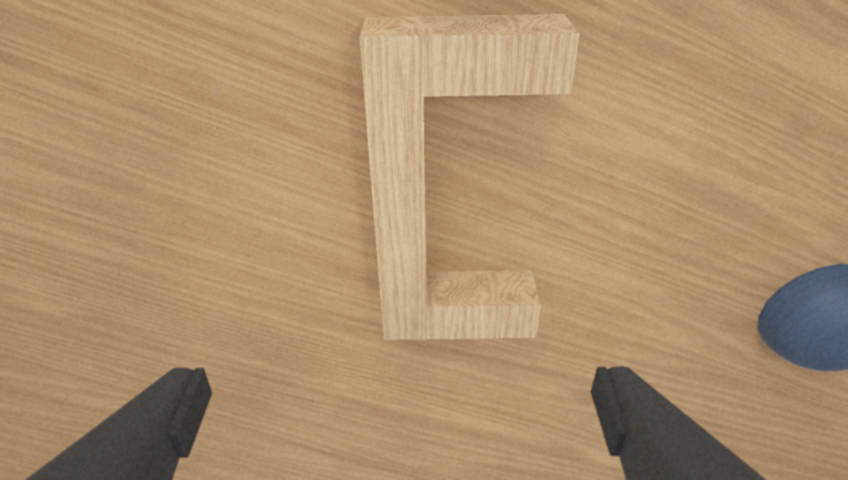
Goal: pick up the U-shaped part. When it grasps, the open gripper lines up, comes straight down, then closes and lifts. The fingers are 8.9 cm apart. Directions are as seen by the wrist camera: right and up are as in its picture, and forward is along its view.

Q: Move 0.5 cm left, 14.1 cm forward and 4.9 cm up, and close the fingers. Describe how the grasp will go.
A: It's held firmly, and lifts cleanly.
